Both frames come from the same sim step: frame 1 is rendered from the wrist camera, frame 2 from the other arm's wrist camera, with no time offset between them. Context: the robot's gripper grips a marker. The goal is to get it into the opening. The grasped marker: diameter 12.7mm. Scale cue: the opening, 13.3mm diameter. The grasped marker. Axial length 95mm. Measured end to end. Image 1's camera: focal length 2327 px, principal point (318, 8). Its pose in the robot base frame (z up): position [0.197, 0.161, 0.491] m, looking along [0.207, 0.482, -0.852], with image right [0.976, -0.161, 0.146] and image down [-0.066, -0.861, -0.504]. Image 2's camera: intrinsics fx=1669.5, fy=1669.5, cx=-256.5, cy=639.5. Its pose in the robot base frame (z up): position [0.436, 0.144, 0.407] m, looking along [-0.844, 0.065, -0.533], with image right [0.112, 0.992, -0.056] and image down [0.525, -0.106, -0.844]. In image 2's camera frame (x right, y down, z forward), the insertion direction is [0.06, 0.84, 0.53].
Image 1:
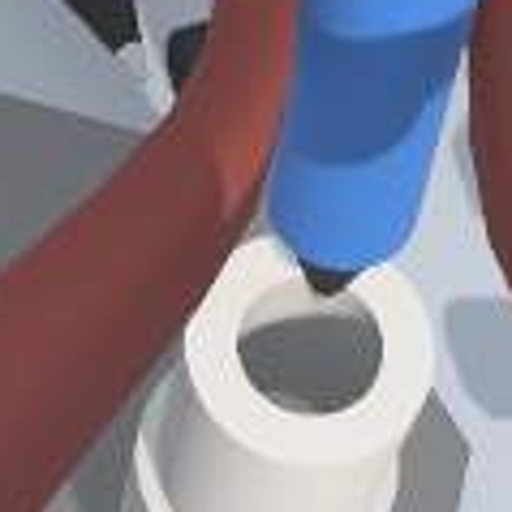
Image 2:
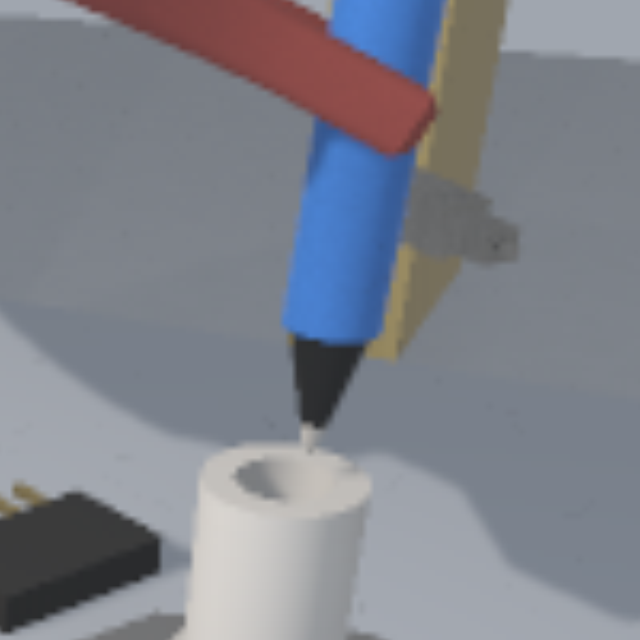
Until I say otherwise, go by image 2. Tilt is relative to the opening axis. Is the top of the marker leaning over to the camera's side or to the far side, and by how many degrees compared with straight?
To the far side, 4 degrees.

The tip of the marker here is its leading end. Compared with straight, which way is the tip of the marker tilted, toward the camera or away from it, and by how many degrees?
Toward the camera, 4°
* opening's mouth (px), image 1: (310, 345)
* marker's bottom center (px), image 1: (322, 299)
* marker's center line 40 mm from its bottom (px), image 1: (372, 59)
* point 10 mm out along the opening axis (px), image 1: (327, 301)
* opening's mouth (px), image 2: (284, 479)
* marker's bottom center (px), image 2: (308, 453)
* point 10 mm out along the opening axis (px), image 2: (293, 413)
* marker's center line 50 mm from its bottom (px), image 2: (376, 73)
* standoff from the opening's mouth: 4.1 mm
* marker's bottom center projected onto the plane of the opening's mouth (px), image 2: (305, 480)
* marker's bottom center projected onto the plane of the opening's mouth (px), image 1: (315, 317)

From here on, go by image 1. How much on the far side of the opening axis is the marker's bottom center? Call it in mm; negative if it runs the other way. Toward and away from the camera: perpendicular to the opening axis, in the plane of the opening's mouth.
2.7

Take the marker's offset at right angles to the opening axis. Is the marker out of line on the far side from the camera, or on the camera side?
On the far side from the camera, 2.7 mm.
